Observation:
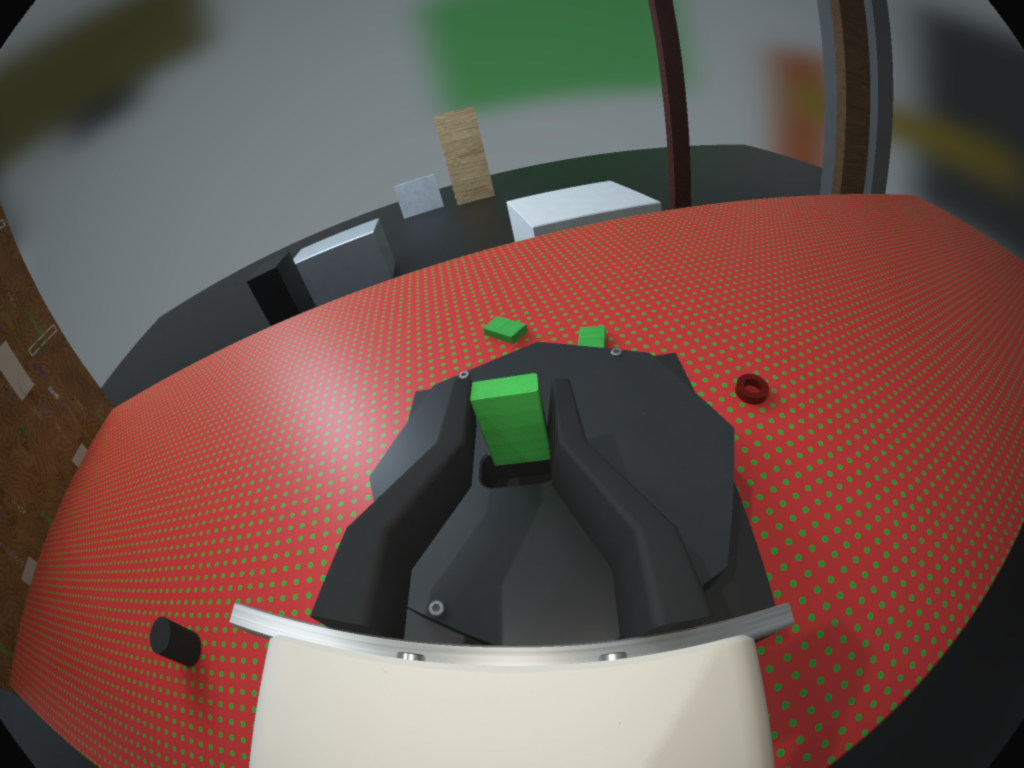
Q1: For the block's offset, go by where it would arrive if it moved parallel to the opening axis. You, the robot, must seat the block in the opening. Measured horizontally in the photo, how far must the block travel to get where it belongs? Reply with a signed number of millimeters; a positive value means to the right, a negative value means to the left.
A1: -2.8 mm
